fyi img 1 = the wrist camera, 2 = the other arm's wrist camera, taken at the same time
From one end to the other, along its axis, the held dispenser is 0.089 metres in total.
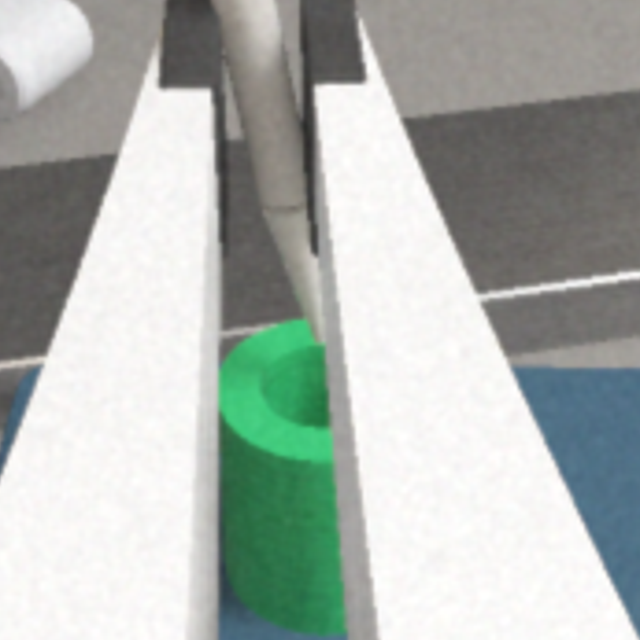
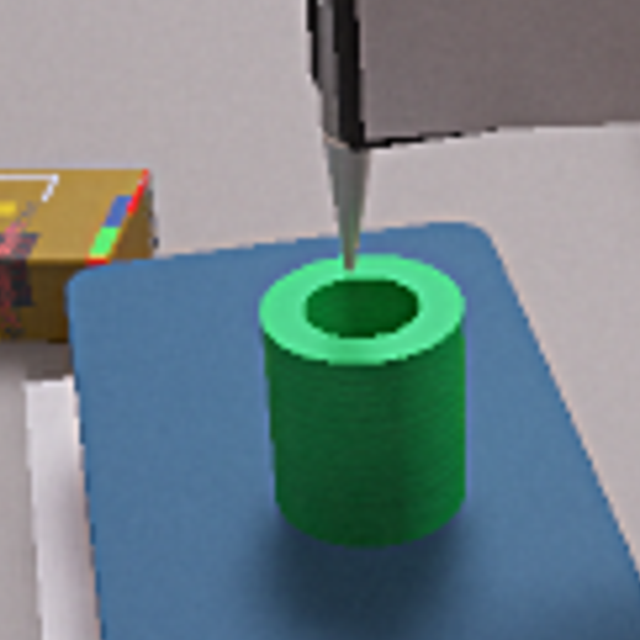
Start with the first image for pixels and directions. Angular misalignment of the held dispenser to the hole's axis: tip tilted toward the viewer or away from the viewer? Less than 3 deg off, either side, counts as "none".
none

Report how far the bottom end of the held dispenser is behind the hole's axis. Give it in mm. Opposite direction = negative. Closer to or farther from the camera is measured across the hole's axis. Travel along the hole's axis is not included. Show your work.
The first image: tip at [320, 340], hole at [321, 385]
The second image: tip at [350, 268], hole at [361, 307]
Let g be the gap along the axis, d the offset away from the first image's camera, and s the offset to the right in the first image
s ≈ 0.0 mm
In the first image it looks 4.6 mm out along the axis: 0.75 g + 0.66 d = 4.6
In the second image it looks -1.0 mm across the axis (right is positive): -0.99 d - 0.17 s = -1.0
Solving: g = 5.2 mm, d = 1.0 mm
Final answer: +1.0

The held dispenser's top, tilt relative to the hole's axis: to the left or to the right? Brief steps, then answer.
Tip at [320, 340]
30 mm back along its center line: [265, 101]
If it were straight, that would be at [317, 95]
The difference has a component of 52.2 px to the left
At about 10.41 px/mm, that's 52.2 / 10.41 = 5.0 mm
Its top leans asin(5.0 / 30) = 10° that way, so its tip points to the right
Final answer: Left
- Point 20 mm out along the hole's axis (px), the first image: [319, 230]
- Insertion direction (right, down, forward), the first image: [0.03, 0.89, 0.45]
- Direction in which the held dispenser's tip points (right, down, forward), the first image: [0.19, 0.87, 0.45]
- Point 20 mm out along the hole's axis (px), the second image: [353, 146]
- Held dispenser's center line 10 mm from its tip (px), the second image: [349, 196]
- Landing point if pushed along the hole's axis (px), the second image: [352, 308]
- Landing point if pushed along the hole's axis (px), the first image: [320, 378]
